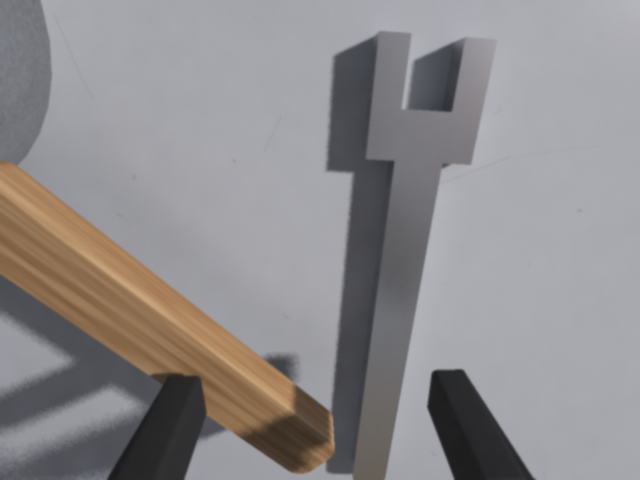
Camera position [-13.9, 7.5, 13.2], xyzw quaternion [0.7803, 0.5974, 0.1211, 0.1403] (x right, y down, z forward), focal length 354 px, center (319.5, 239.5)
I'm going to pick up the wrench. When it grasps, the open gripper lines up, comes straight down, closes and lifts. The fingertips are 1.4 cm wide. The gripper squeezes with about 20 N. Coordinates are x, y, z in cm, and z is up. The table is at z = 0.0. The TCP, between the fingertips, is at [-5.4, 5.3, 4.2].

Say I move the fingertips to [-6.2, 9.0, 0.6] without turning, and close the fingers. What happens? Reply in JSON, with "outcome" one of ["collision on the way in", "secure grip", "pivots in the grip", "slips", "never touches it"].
{"outcome": "secure grip"}

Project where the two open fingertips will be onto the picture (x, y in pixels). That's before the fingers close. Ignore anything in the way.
[307, 292] and [486, 288]

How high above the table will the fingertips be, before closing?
0.6 cm

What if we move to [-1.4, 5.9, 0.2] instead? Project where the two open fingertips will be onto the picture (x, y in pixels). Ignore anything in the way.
[272, 389] and [427, 386]
